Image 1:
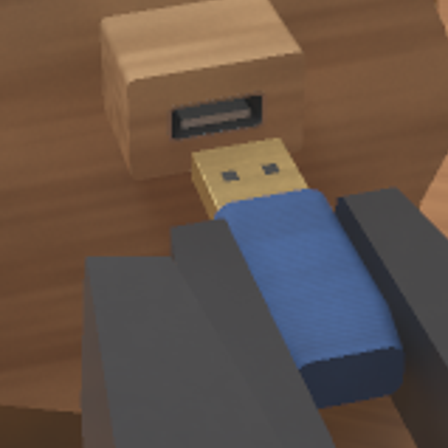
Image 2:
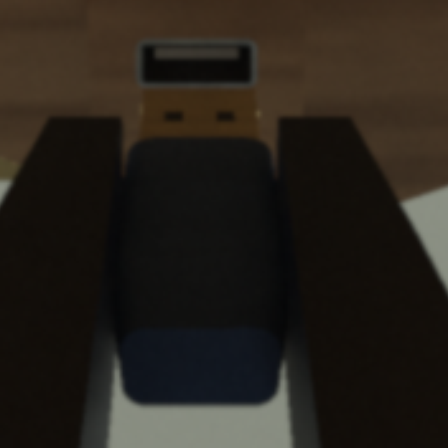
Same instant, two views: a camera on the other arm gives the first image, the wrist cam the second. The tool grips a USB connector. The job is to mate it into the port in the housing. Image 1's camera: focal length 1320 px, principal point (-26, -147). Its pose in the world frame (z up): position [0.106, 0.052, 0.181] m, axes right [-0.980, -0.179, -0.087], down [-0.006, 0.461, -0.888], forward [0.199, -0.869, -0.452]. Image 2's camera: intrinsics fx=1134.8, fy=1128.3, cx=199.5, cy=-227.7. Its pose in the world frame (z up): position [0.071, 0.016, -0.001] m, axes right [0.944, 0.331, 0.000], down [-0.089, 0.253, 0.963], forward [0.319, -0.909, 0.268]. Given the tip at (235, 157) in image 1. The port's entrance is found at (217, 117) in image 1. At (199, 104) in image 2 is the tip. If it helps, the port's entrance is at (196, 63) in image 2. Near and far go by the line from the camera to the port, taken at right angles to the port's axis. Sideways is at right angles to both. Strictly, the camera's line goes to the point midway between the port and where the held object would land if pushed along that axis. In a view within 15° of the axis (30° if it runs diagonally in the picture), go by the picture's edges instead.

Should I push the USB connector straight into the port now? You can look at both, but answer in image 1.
Yes. It's lined up and straight, so push it straight in.

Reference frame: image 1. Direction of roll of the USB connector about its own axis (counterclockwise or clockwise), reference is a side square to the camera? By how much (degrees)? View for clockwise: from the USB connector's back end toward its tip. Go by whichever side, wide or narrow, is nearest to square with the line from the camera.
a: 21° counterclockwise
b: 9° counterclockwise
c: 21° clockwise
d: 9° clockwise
c

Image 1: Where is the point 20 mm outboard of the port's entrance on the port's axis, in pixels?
(269, 217)

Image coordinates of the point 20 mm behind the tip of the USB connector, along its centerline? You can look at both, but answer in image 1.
(291, 267)

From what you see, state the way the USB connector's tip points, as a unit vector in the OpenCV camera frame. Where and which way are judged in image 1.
[-0.15, -0.44, 0.89]

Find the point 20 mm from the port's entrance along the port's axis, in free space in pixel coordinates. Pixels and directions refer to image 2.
(195, 169)

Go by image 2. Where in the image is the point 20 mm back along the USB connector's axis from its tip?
(199, 226)

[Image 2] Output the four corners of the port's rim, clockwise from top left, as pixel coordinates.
(140, 43), (252, 43), (251, 83), (141, 83)

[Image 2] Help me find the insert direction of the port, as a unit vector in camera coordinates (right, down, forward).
[0.00, -0.27, 0.96]

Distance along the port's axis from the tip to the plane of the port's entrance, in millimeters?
8.5 mm

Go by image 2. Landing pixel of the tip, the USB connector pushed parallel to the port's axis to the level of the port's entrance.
(199, 63)

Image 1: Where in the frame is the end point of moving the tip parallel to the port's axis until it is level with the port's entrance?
(214, 117)
